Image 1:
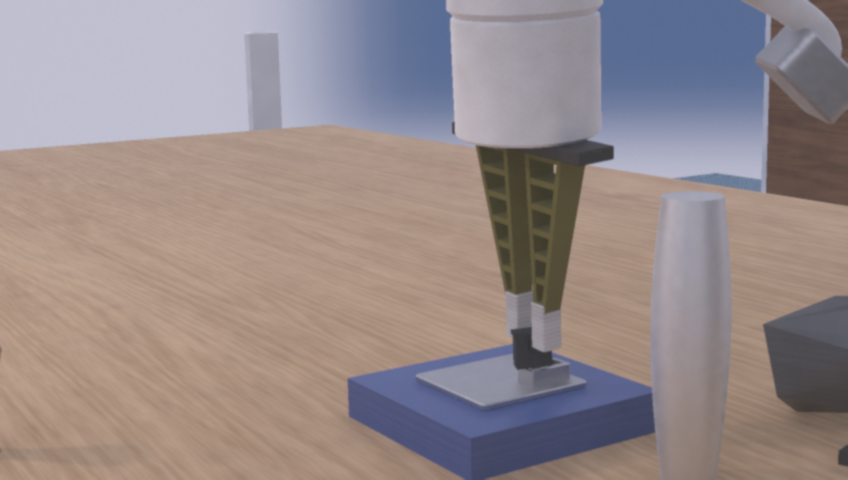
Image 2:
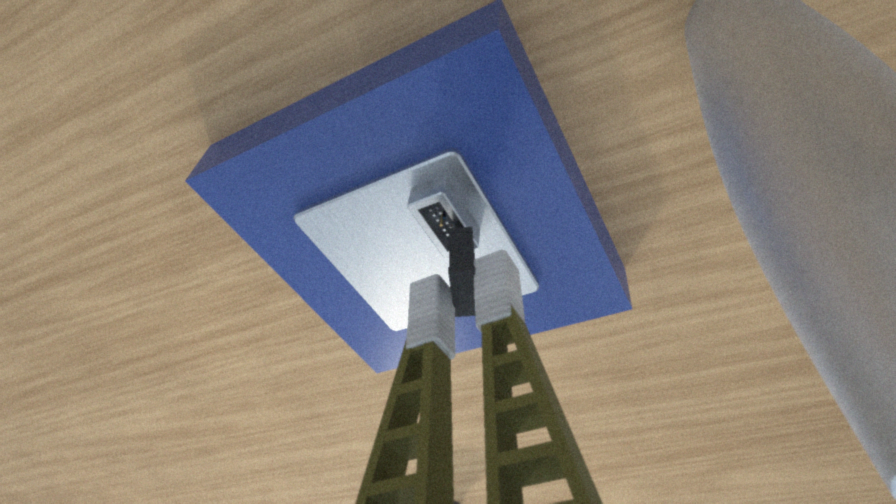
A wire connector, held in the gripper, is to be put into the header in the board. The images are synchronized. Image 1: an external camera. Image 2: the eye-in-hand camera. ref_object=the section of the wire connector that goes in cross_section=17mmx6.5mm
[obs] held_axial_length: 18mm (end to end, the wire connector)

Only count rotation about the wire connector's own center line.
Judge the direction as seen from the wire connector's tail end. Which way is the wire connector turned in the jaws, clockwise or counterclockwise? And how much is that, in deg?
Clockwise, 23°
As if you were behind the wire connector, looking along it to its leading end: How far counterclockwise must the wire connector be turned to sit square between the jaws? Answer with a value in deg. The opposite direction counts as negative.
23
